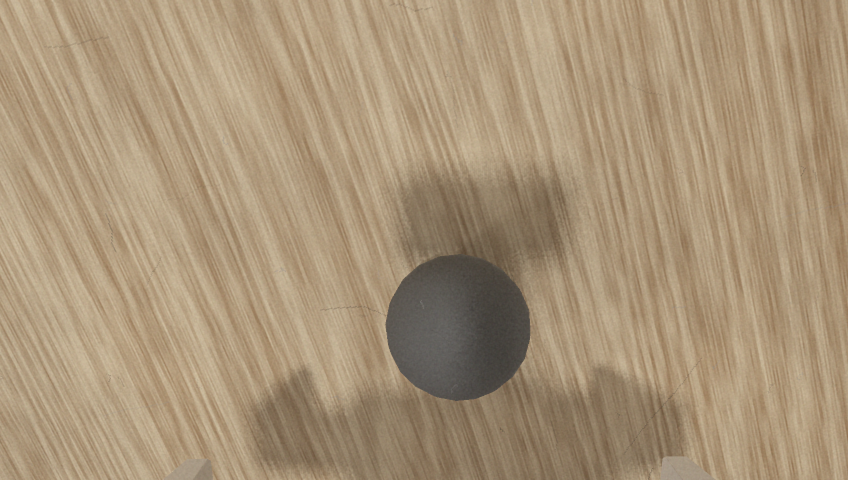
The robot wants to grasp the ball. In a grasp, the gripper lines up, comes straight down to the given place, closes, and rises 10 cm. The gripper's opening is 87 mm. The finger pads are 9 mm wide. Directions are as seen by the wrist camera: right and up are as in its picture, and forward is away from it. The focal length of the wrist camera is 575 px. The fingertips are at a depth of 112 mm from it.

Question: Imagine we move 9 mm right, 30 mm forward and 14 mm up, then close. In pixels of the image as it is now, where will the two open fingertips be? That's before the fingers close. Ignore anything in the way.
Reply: (294, 370) and (647, 367)

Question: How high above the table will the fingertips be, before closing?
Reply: 47 mm

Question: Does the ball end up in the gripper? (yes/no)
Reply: no

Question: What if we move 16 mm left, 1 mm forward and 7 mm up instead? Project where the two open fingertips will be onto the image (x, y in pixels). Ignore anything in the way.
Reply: (132, 441) and (577, 439)

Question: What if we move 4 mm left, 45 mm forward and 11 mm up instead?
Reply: (257, 368) and (576, 365)

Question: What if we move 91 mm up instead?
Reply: (212, 10) and (660, 2)

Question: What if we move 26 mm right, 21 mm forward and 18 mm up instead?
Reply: (357, 359) and (736, 356)
